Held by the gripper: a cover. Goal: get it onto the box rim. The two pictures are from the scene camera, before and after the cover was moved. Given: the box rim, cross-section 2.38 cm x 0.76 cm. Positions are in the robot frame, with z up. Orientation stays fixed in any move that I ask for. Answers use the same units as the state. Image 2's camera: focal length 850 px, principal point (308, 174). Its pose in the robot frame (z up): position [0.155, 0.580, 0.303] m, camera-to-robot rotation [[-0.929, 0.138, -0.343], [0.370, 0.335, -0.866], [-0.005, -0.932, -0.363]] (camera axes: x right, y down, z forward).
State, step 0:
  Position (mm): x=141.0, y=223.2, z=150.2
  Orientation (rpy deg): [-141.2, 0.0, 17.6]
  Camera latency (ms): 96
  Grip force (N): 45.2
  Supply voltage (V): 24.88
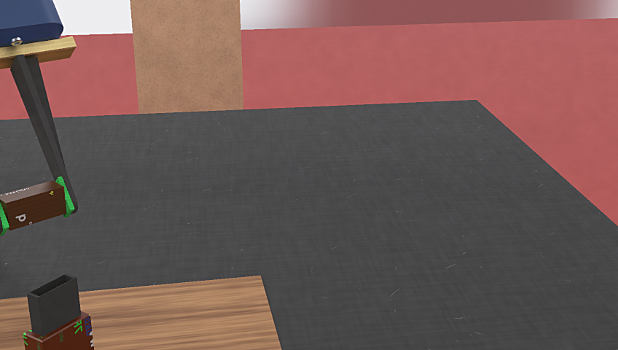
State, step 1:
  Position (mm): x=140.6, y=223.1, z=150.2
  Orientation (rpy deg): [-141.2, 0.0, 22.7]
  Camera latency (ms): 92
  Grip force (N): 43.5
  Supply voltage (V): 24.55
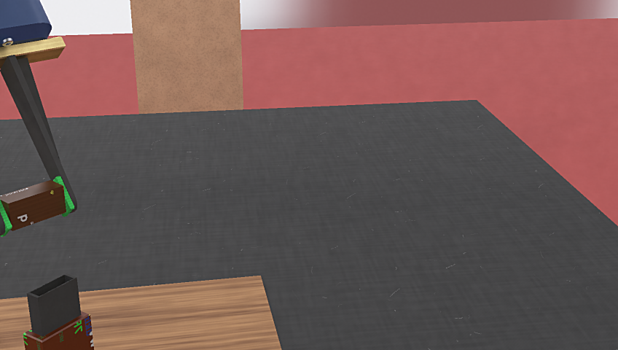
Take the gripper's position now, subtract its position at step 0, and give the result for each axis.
x=-0.4, y=-0.1, z=0.0
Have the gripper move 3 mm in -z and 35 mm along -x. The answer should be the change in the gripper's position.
x=-35.0, y=0.0, z=-3.0
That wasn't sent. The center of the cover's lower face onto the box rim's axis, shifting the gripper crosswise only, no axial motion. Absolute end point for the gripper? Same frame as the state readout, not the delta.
x=135.7, y=206.0, z=150.2
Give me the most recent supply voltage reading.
24.55 V
